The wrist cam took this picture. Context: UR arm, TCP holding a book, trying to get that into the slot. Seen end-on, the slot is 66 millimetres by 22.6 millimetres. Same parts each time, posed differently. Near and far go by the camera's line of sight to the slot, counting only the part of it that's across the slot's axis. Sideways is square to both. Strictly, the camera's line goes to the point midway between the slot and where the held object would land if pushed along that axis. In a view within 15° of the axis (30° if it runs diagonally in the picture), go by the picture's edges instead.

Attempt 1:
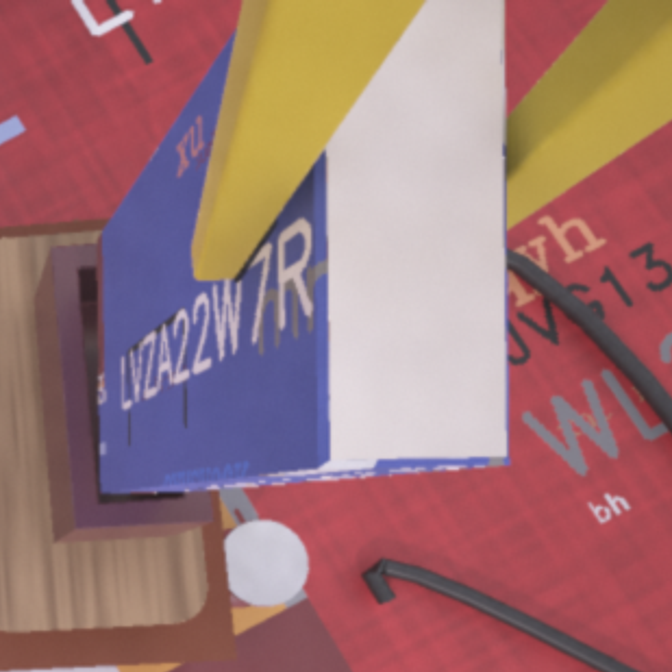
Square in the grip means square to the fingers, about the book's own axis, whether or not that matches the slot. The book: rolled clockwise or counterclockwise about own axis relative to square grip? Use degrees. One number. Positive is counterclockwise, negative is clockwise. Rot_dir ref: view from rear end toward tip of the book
0
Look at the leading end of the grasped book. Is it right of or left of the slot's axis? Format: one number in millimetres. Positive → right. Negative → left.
-0.4
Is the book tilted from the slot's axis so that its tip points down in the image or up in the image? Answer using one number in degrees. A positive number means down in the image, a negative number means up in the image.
-7
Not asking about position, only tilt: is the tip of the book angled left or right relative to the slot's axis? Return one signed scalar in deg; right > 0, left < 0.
-1
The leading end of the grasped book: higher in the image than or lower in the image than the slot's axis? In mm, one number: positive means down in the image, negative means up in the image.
0.0
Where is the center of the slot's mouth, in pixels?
(130, 380)
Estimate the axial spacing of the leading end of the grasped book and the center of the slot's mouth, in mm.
12.5 mm

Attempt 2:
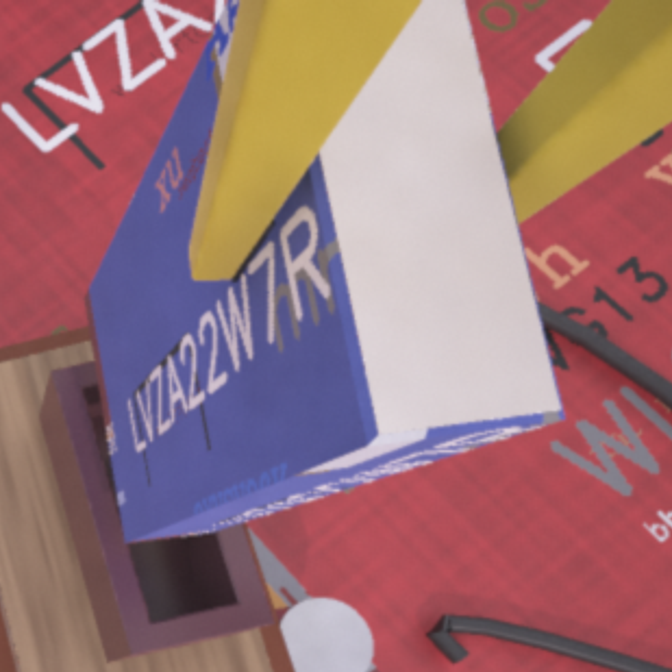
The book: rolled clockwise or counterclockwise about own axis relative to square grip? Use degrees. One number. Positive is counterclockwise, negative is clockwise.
7
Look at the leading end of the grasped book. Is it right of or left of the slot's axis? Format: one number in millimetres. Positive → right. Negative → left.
-4.1
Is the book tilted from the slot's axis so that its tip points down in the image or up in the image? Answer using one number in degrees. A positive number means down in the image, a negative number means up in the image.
-6
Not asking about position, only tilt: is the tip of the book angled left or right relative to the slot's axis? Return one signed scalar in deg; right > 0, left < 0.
-2
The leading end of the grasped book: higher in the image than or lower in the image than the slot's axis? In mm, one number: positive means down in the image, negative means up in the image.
-17.9
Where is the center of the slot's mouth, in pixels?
(157, 491)
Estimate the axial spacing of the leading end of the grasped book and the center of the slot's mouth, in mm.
11.0 mm

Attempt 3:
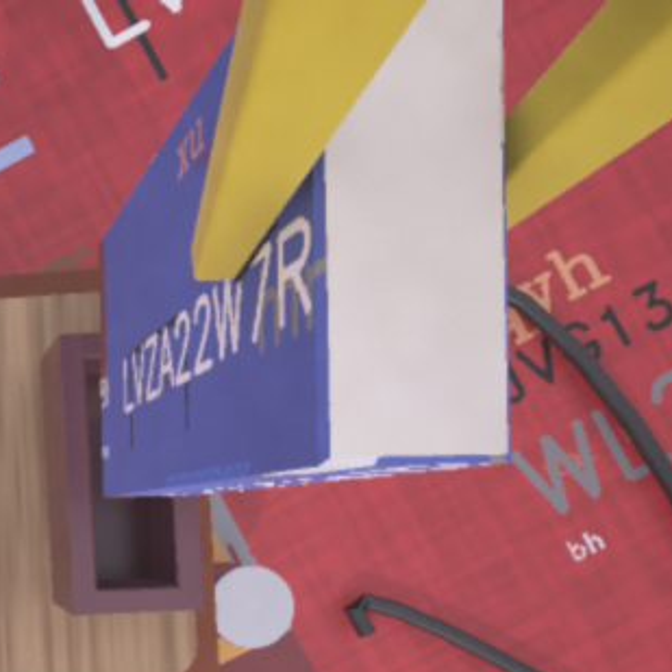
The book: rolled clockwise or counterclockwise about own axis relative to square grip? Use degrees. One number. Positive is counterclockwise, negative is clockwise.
0
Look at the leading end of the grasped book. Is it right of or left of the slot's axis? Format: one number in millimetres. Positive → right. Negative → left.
-2.3
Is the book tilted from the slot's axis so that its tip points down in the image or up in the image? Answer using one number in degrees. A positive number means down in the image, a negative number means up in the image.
0
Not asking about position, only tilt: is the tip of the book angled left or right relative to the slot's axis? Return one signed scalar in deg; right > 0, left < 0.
0
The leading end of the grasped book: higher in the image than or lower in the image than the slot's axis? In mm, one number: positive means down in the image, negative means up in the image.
-24.9
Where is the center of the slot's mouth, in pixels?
(131, 471)
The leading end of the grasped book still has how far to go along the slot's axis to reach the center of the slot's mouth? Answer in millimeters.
Unclear from nearly end-on: probably 18 to 44 mm. A side view would help.

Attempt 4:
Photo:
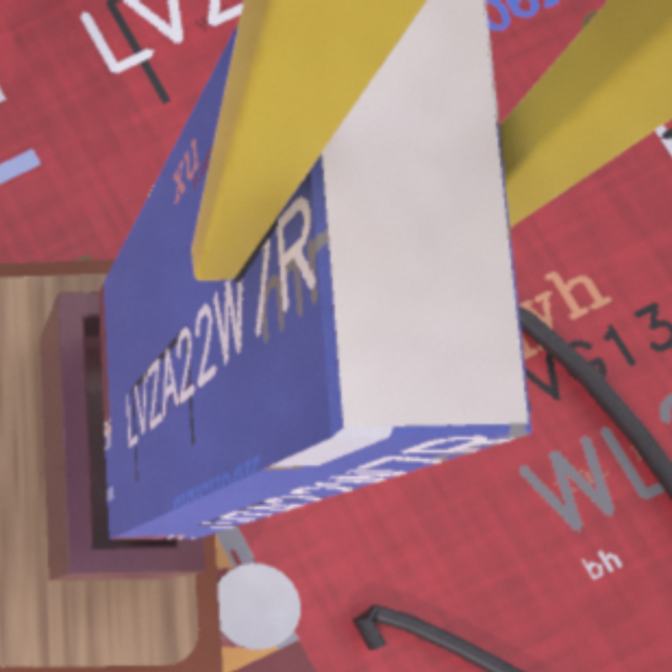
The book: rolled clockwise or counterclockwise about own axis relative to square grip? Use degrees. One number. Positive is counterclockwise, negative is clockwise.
0
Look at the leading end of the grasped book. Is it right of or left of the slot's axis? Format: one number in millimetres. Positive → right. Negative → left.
0.0
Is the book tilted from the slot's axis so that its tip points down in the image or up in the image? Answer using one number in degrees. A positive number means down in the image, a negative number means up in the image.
0
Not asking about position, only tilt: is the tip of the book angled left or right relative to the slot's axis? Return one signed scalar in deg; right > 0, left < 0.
0
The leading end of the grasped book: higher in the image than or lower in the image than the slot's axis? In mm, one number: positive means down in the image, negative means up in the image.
0.0
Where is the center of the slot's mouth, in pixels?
(130, 428)
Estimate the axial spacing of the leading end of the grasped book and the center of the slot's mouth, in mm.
17.0 mm

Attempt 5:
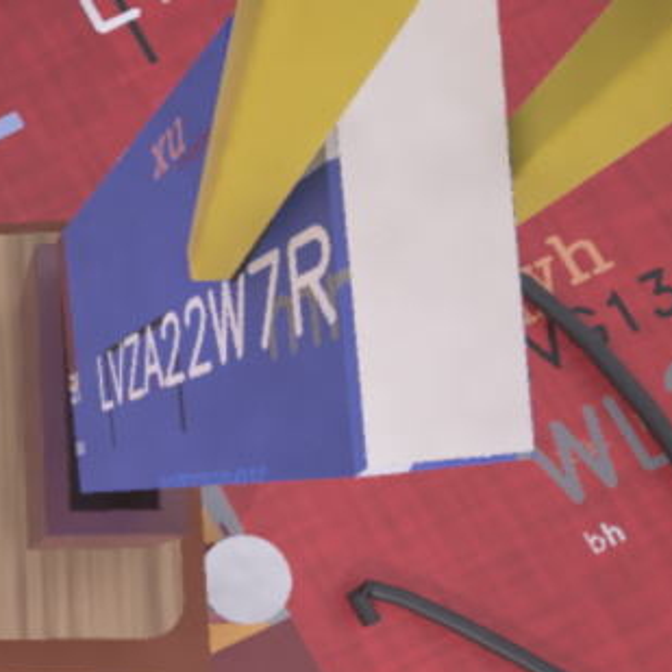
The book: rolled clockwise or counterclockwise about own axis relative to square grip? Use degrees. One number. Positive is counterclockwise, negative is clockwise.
5
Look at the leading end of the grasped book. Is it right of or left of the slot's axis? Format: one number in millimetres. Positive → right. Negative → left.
-1.1
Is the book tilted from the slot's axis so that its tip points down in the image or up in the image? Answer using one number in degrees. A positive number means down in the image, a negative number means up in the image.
-8
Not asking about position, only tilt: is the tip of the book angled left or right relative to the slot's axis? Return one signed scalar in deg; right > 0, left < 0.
-5
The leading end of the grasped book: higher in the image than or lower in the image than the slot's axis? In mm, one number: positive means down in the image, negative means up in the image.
-4.4
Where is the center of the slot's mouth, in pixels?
(109, 385)
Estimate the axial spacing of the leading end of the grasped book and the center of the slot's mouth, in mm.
5.6 mm

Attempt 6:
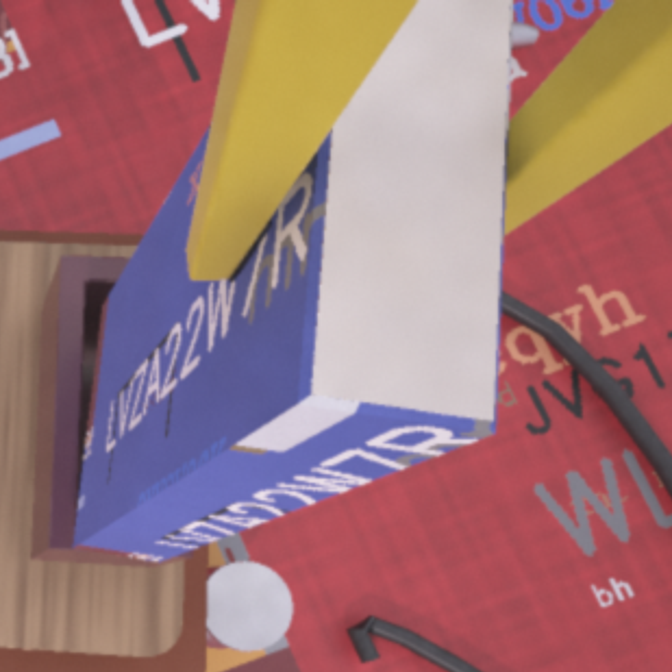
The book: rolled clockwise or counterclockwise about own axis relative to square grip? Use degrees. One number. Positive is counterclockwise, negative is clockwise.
-10
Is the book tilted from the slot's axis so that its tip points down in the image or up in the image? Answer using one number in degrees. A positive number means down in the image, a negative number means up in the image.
3
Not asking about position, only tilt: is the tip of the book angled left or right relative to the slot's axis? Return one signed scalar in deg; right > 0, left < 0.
-3
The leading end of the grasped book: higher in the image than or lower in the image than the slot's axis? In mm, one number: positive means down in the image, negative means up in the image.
8.9
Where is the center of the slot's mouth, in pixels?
(125, 401)
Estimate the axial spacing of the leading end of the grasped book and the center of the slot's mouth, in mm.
4.3 mm

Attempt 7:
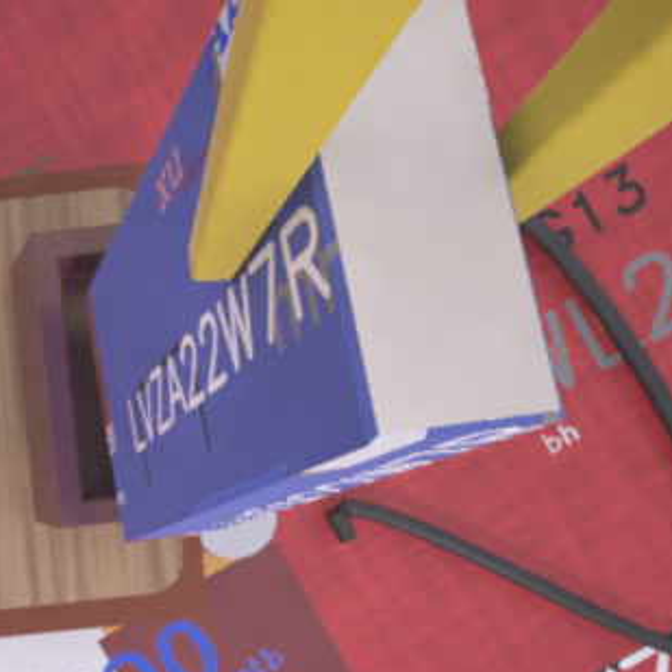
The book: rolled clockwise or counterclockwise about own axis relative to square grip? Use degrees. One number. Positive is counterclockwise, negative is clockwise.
7
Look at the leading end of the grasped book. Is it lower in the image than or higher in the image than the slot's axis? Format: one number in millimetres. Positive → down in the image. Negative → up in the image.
12.5
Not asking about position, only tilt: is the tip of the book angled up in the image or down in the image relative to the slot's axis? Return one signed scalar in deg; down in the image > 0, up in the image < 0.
10
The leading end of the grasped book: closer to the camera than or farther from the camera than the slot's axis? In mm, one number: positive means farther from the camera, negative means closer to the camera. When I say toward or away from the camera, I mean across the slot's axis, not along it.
1.5
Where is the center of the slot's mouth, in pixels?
(112, 375)
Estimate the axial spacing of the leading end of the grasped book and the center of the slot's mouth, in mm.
11.6 mm

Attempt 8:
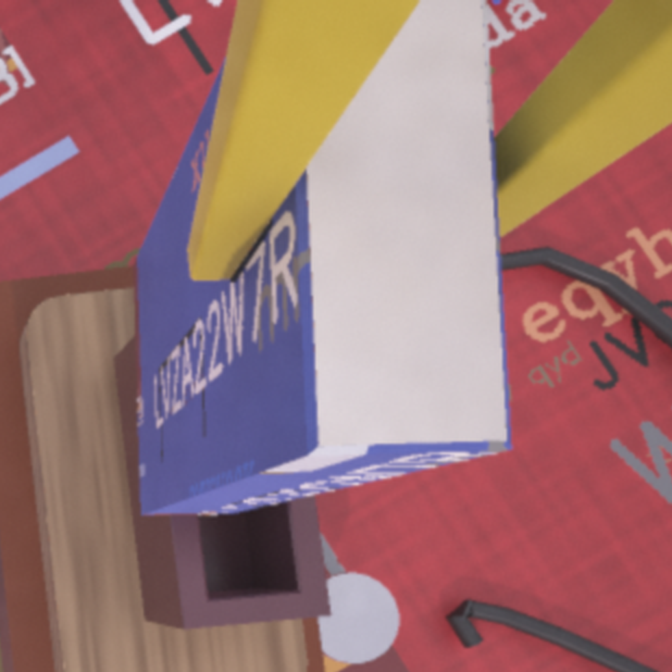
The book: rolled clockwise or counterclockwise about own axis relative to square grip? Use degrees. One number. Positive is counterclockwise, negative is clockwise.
0
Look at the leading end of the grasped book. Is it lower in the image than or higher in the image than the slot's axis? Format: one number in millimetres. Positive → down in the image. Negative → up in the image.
-24.4
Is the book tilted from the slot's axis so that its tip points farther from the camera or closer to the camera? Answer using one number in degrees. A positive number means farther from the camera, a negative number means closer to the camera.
5
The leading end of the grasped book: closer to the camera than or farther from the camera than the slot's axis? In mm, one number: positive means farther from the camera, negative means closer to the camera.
-3.9
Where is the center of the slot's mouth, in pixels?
(238, 466)
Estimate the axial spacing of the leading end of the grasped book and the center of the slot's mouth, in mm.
1.2 mm
